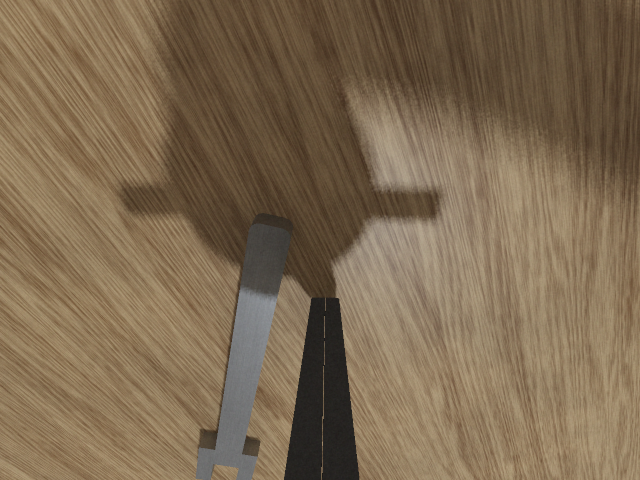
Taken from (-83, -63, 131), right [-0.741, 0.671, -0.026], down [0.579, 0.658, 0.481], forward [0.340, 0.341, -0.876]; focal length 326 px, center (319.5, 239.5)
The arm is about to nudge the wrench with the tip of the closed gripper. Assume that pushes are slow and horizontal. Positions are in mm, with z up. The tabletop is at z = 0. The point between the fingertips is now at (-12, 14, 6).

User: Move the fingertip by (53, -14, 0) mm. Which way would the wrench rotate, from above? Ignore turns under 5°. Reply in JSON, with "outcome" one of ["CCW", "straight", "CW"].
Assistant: {"outcome": "CCW"}

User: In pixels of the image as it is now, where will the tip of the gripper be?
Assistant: (233, 338)

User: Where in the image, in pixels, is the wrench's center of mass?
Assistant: (240, 392)

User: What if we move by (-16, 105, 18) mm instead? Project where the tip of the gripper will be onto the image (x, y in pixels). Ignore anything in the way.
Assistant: (476, 425)

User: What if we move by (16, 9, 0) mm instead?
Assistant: (313, 329)
